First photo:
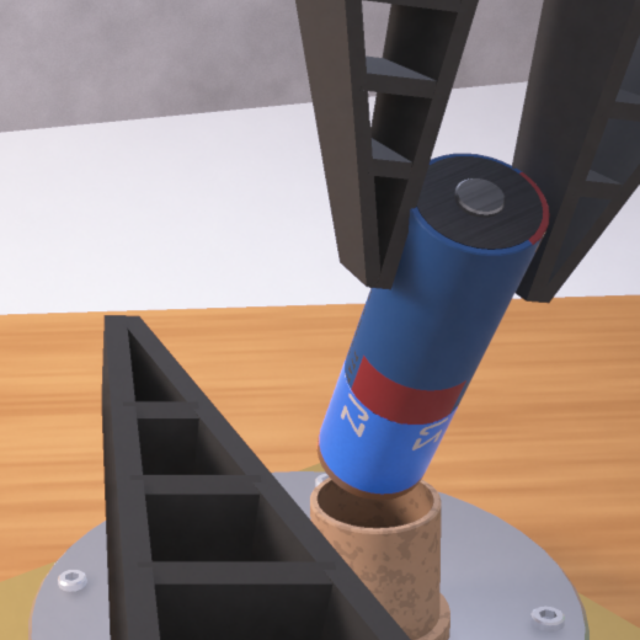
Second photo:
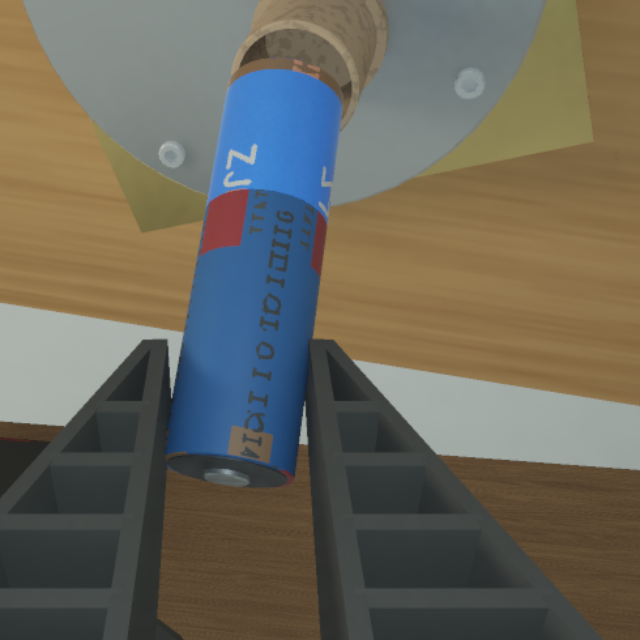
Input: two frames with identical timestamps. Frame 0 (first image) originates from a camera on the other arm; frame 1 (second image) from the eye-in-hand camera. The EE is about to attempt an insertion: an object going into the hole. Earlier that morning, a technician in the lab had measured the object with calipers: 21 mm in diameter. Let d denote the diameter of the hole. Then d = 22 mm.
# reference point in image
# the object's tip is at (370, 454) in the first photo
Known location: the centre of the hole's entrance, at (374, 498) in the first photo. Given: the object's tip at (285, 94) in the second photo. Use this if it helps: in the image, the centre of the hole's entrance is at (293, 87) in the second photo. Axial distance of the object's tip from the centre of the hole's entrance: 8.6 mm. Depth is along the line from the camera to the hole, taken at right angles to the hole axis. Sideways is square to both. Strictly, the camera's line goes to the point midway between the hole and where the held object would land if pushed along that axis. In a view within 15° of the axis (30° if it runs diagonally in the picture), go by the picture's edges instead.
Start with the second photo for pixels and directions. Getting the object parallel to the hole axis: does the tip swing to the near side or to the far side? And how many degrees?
27.3° to the far side

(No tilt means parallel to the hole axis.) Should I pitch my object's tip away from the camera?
Yes.

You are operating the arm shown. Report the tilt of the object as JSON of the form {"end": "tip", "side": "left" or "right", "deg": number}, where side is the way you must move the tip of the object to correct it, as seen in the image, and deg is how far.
{"end": "tip", "side": "right", "deg": 14.9}

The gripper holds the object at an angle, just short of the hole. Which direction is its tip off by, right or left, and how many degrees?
Left, 14.9 degrees

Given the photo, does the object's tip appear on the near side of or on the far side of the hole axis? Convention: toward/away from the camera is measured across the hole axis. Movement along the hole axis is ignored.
Near side

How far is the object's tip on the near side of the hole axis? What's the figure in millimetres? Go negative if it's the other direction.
2.1
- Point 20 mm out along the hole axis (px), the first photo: (373, 406)
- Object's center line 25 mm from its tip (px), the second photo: (266, 217)
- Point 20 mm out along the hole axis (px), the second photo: (271, 133)
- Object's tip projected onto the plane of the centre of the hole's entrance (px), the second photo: (294, 76)
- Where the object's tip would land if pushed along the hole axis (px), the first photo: (371, 492)

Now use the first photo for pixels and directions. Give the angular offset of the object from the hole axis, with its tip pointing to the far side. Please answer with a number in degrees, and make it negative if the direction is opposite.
28.1

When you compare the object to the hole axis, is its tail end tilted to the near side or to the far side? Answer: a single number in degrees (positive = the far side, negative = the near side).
-28.1
